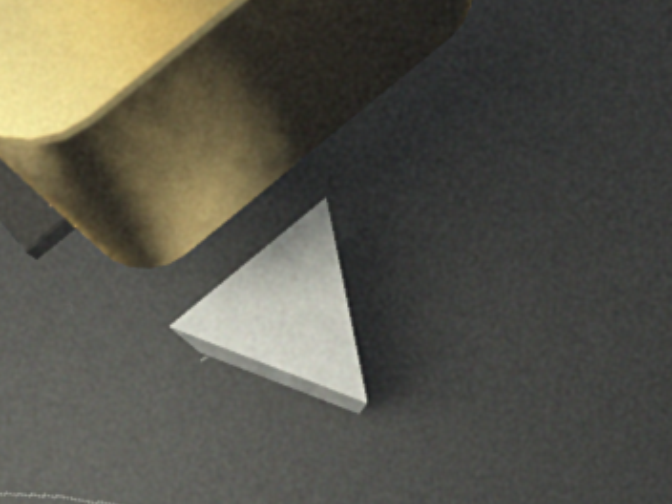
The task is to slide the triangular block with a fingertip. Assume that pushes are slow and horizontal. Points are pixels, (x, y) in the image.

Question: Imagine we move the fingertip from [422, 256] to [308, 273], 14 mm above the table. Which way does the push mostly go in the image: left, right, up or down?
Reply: left

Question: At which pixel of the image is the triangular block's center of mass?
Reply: [291, 324]

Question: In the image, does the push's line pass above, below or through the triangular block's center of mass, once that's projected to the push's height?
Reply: Above it

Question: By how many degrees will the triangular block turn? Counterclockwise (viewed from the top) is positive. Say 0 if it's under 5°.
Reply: 39
